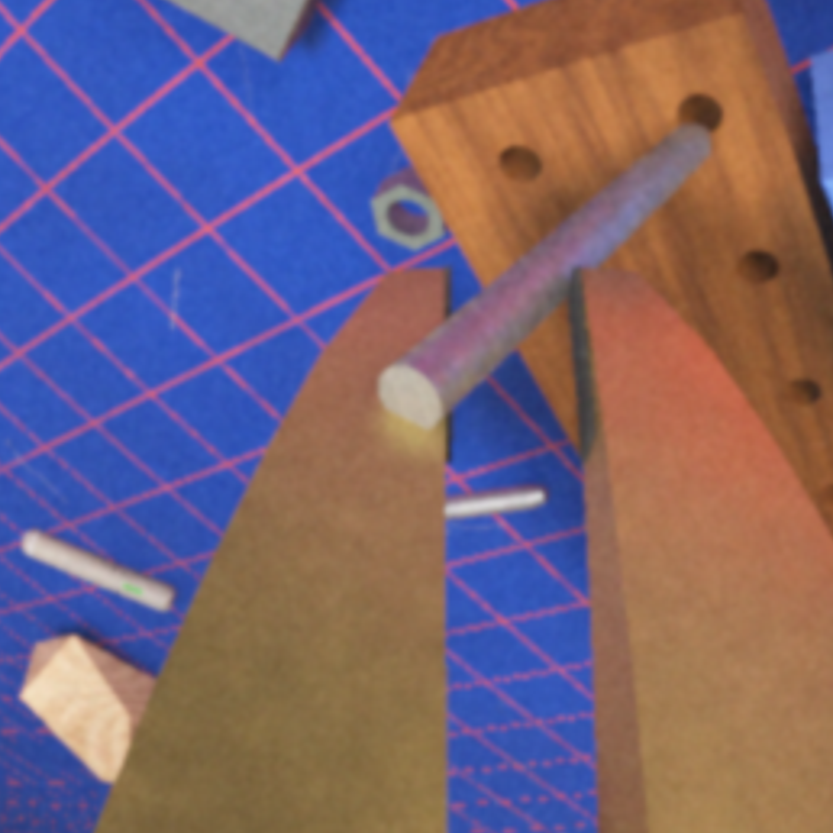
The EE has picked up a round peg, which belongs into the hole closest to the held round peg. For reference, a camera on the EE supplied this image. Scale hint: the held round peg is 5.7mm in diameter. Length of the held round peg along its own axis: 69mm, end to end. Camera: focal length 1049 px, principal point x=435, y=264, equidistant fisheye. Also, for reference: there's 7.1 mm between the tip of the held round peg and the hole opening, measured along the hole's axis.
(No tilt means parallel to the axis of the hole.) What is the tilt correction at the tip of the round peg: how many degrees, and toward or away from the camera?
13° toward the camera
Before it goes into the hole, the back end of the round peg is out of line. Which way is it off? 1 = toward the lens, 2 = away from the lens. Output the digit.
1
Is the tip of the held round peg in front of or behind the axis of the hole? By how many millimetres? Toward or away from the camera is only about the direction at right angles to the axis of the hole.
0.6 mm in front
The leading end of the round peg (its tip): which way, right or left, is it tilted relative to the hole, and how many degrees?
Right, 17°
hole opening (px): x=699, y=114
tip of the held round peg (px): x=697, y=138
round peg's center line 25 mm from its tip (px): x=626, y=203
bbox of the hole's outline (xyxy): [676, 93, 723, 134]
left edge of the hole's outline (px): x=676, y=112
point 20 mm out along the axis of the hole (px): x=692, y=198
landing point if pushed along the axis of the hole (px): x=700, y=110
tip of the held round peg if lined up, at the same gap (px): x=697, y=141
